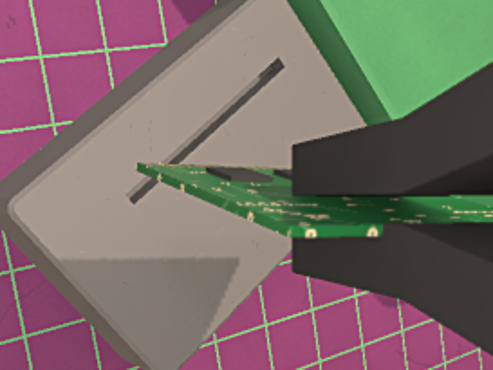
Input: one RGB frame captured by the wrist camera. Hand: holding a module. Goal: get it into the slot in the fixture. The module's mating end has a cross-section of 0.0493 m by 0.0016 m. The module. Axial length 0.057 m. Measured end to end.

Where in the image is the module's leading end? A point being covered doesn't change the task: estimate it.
(255,170)
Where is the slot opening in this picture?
(209,127)
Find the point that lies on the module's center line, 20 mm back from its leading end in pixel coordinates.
(306,187)
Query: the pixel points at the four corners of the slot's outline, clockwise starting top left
(125,194), (278,57), (285,67), (133,204)
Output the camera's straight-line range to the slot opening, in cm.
19.8 cm
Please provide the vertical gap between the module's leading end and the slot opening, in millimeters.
28.6 mm
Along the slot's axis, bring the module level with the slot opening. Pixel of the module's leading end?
(192,168)
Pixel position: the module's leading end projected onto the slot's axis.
(273,124)
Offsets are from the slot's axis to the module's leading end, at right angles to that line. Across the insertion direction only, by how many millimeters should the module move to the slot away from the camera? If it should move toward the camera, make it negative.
+4.5 mm
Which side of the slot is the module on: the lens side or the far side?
the lens side
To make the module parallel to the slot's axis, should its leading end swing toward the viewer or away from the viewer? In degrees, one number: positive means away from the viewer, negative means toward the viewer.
-2
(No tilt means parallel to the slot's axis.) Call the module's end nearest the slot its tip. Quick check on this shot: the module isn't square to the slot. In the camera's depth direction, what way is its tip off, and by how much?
Away from the camera, 2°
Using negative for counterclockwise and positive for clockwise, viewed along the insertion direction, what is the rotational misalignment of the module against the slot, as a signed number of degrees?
+42°
